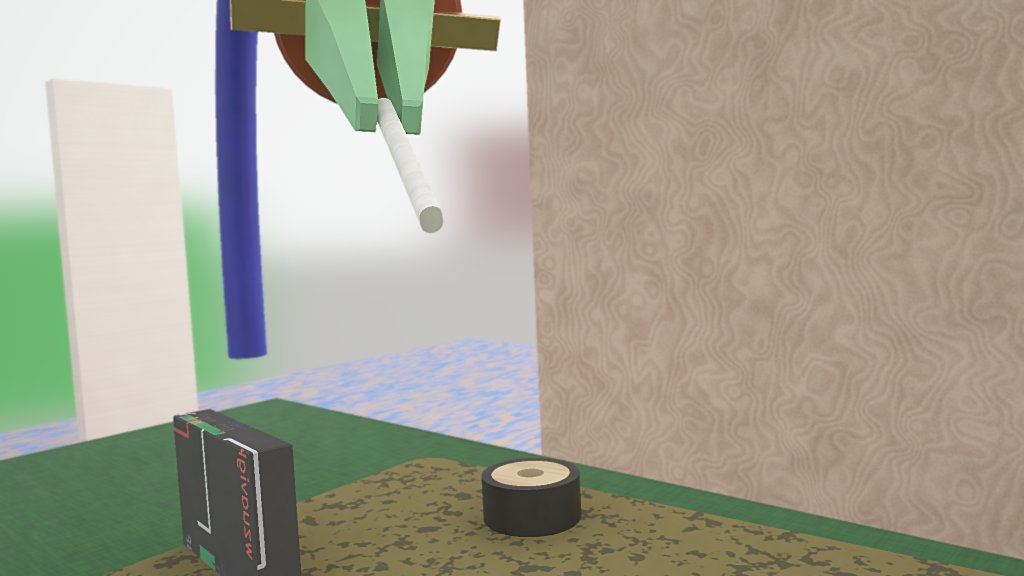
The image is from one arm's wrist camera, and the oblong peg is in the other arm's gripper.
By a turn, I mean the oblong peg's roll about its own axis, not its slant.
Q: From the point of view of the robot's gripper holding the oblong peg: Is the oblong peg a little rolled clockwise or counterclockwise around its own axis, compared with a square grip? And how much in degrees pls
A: 13 degrees clockwise

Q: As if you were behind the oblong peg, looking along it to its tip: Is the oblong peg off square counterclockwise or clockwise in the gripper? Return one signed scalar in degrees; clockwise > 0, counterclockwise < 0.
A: 13

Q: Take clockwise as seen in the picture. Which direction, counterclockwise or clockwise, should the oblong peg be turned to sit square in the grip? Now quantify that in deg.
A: 13 degrees clockwise

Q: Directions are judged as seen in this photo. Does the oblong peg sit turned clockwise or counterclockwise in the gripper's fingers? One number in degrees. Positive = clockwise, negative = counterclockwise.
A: -13
